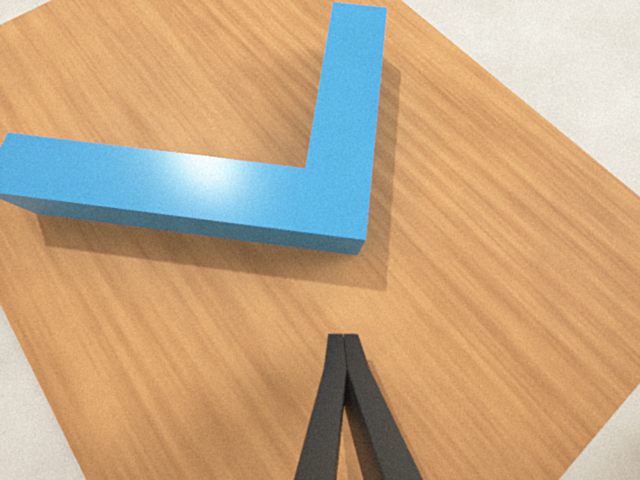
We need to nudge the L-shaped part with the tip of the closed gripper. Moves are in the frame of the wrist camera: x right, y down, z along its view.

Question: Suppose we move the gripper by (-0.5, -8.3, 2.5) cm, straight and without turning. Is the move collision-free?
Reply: No.

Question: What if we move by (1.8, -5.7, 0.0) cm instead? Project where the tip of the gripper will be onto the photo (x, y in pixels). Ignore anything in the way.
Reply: (385, 217)

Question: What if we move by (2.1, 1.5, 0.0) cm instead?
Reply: (392, 389)

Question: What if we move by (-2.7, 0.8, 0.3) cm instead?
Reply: (278, 369)

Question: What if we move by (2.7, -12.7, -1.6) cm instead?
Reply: (418, 20)
